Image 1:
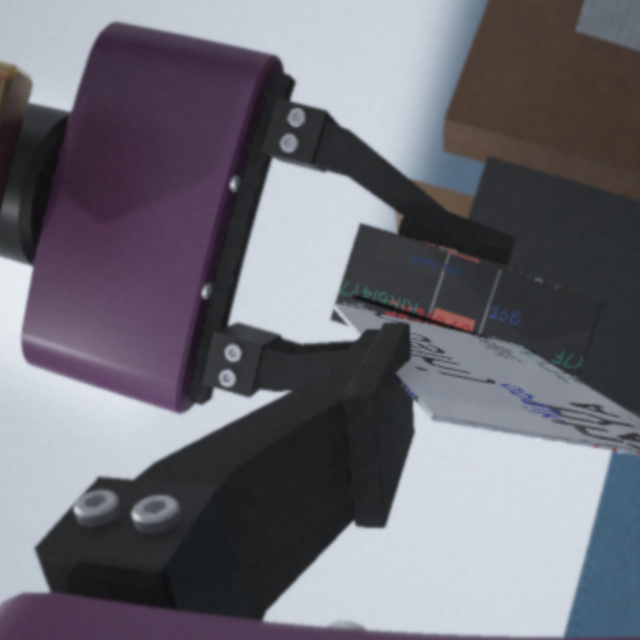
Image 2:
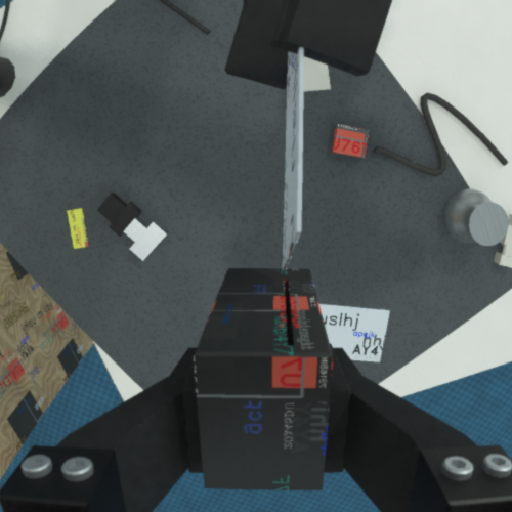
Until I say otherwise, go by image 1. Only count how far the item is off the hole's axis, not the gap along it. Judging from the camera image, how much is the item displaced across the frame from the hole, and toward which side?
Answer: 3 mm toward the left
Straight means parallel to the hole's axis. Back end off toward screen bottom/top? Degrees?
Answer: Toward screen bottom, 9°
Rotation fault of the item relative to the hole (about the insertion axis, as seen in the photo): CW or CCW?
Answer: CCW
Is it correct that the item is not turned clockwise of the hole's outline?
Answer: Yes
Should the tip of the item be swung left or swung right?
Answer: It should be swung right.
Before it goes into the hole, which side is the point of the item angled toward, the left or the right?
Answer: It's angled toward the left.
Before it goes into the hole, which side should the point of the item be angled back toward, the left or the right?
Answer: It should be angled back toward the right.
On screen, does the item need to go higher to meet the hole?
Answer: No
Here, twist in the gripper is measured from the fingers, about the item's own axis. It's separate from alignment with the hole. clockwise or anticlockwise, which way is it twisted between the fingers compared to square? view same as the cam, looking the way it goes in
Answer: clockwise
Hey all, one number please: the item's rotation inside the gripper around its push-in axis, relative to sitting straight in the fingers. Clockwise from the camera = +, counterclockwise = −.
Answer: 17°
